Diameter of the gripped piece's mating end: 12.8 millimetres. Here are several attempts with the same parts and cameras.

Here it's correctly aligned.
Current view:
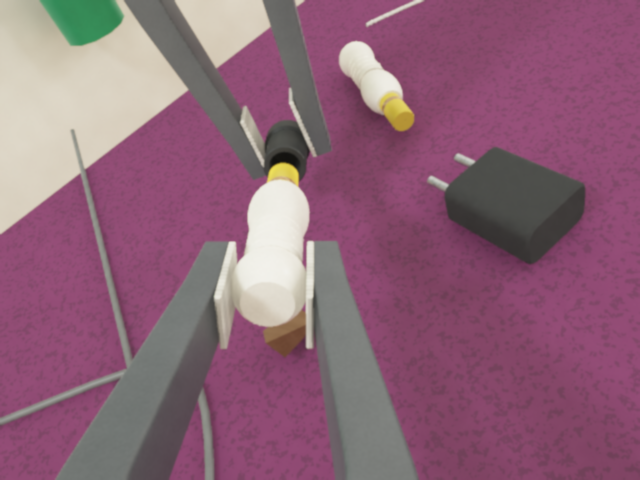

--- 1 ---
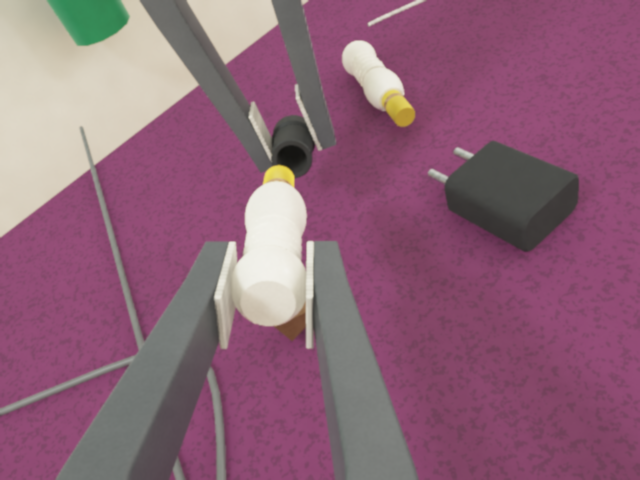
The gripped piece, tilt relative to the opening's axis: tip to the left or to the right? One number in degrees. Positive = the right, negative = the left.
-1

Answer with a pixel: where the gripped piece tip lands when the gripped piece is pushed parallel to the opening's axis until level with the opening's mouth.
x=282, y=159

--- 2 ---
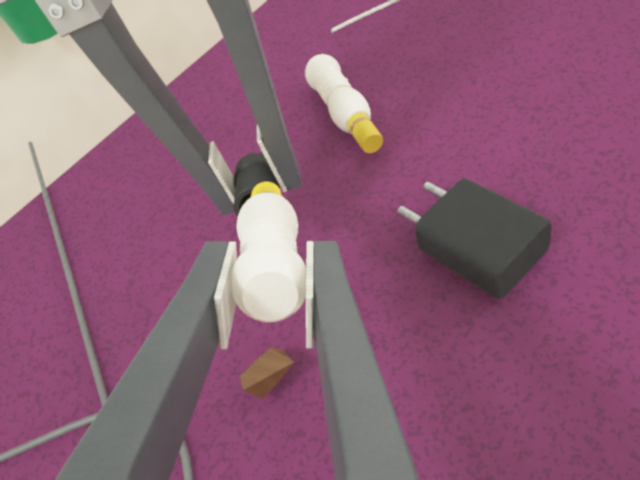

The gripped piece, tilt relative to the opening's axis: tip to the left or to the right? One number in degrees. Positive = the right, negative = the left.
-1

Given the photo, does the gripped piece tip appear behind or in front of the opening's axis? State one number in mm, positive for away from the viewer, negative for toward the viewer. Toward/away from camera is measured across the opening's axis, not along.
-6.6

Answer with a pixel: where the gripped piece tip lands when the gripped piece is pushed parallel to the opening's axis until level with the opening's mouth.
x=266, y=194

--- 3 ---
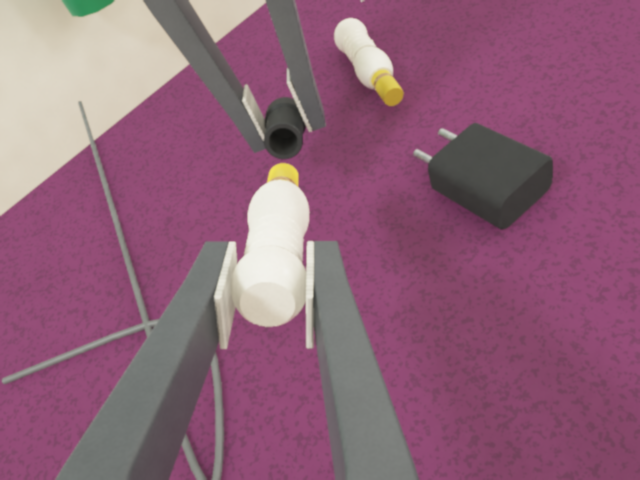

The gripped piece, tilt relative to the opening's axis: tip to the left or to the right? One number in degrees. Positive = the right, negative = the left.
1

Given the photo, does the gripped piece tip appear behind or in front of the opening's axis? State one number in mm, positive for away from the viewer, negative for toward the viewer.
-1.4

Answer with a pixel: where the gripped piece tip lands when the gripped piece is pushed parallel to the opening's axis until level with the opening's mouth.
x=287, y=139
